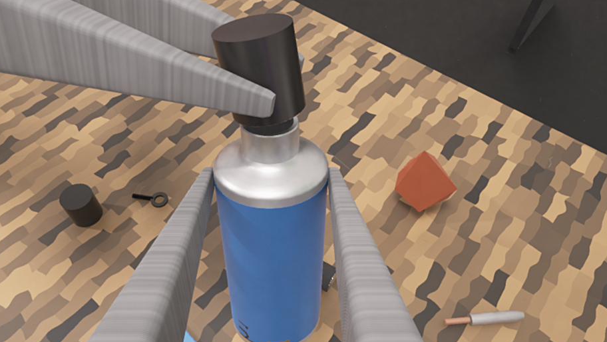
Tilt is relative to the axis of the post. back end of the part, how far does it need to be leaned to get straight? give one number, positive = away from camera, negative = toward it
-3°

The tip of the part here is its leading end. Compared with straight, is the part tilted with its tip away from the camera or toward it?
It's tilted with its tip toward the camera.

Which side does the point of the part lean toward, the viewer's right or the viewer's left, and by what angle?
The viewer's right, 9°

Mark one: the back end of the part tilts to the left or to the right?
left

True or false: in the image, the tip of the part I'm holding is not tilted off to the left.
True
